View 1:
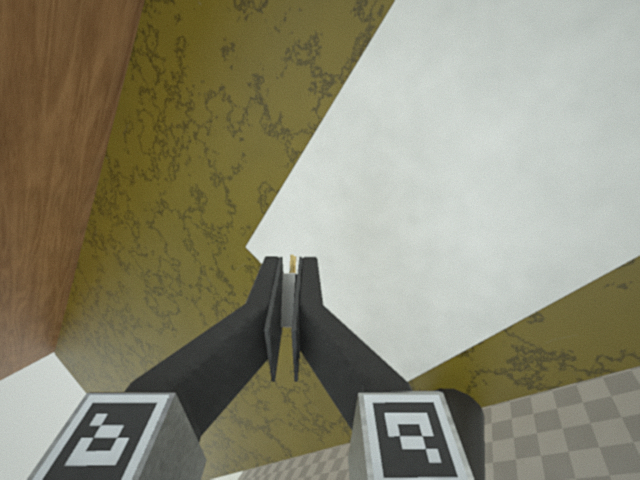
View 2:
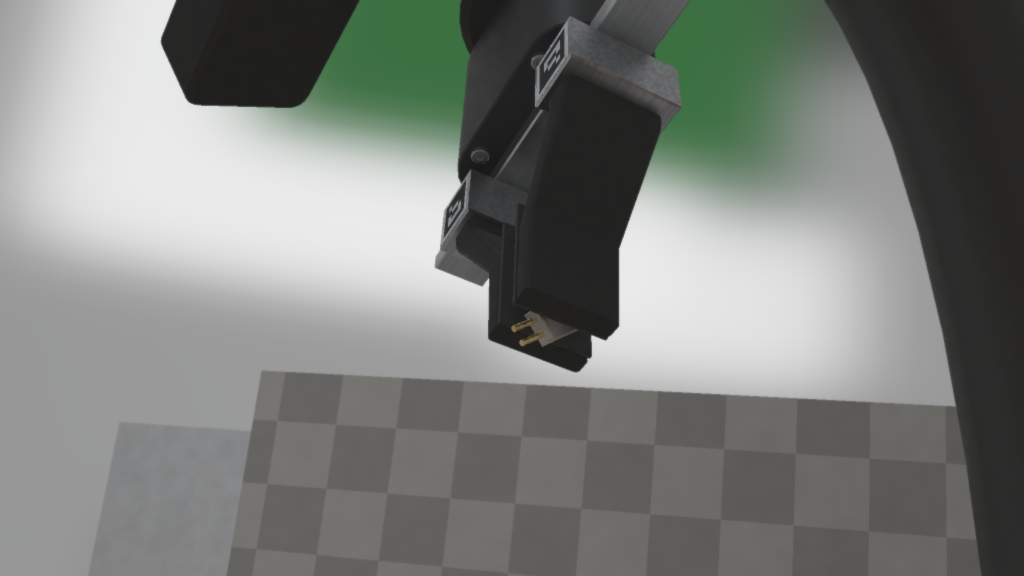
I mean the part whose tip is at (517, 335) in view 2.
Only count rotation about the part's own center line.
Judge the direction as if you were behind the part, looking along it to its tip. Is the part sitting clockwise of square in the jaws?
No
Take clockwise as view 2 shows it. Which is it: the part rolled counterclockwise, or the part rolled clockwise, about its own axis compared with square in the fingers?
Clockwise
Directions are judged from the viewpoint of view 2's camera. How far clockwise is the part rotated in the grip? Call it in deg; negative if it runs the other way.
12.4
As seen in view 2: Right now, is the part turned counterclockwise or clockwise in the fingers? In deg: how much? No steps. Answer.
Clockwise, 12.4°
